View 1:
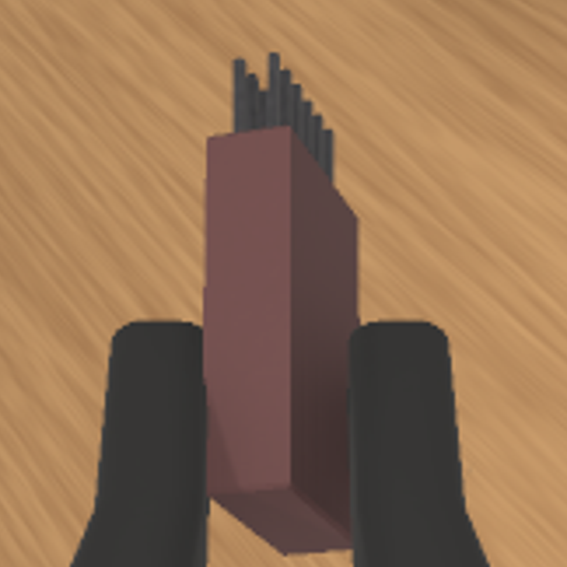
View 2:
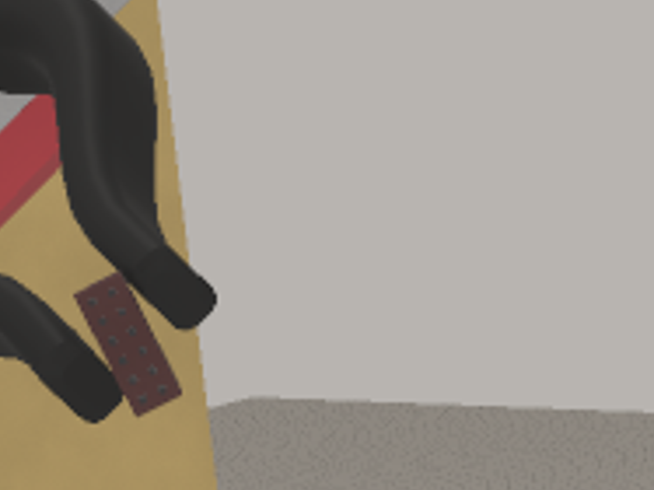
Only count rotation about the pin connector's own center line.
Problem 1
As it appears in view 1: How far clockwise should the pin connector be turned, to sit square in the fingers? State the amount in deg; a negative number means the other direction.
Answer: 18

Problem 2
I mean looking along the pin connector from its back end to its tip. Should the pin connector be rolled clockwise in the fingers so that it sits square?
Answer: Yes

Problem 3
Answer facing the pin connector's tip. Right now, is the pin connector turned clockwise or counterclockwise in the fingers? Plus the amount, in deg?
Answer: Clockwise, 18°

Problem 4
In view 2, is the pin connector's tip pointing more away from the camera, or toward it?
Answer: Toward
